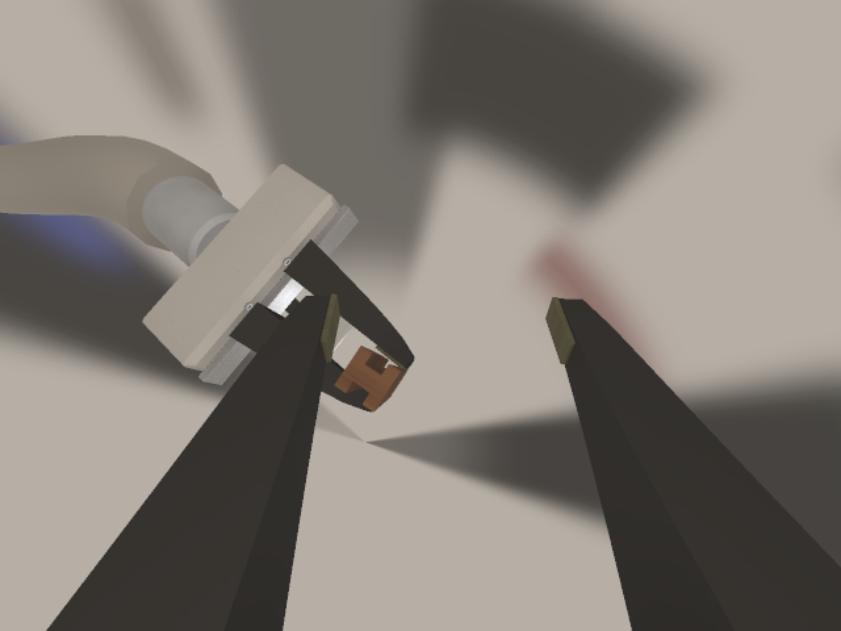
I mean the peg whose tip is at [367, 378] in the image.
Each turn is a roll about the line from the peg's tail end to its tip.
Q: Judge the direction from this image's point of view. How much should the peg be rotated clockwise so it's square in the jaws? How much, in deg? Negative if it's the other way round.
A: 5
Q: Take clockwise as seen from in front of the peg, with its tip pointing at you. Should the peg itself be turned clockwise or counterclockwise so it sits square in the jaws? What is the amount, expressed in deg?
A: clockwise, 5°
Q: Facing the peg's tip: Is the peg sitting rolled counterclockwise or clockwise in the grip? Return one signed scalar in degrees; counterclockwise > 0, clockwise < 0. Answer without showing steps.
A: 5
